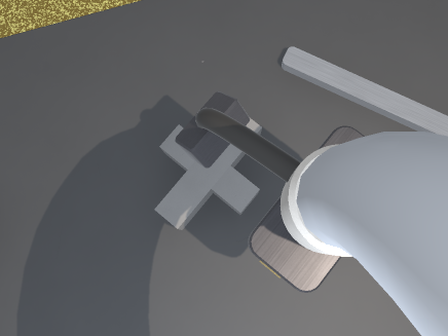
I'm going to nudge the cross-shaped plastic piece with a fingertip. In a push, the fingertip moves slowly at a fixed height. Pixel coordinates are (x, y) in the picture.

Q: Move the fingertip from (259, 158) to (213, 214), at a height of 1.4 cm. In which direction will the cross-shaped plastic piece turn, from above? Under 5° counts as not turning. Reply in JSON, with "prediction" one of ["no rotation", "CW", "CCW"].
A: {"prediction": "CW"}
